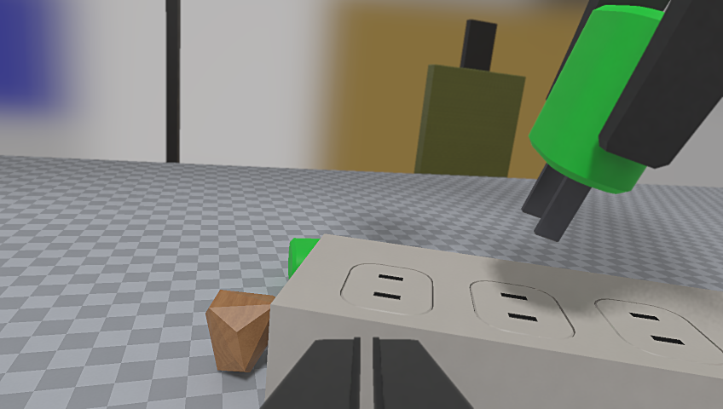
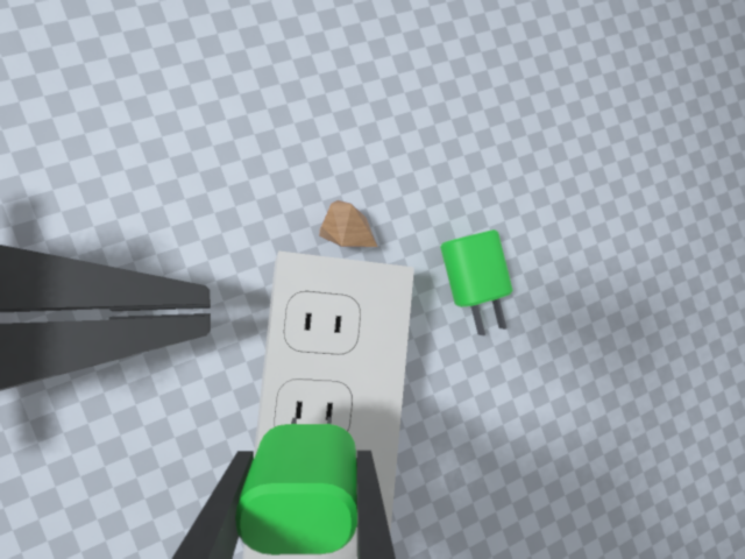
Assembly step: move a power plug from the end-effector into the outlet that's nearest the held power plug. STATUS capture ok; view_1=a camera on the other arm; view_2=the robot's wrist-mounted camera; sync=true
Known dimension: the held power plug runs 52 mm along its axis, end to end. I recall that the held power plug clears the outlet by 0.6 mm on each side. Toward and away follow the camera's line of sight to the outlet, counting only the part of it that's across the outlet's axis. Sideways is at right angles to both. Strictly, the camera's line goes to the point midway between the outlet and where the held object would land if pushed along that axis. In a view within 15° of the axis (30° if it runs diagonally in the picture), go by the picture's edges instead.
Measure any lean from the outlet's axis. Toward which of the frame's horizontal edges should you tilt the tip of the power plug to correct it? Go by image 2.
Toward the bottom edge
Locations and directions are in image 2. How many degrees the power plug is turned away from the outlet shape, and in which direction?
6° counterclockwise
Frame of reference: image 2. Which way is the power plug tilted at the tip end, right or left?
Right
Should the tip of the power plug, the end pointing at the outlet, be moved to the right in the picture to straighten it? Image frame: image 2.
No
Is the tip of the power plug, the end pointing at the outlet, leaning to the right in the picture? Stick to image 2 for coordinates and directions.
Yes
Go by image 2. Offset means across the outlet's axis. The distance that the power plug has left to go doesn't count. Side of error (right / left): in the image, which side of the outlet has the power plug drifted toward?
Left
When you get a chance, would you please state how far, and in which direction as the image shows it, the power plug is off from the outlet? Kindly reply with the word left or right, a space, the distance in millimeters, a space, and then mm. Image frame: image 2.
left 3.6 mm
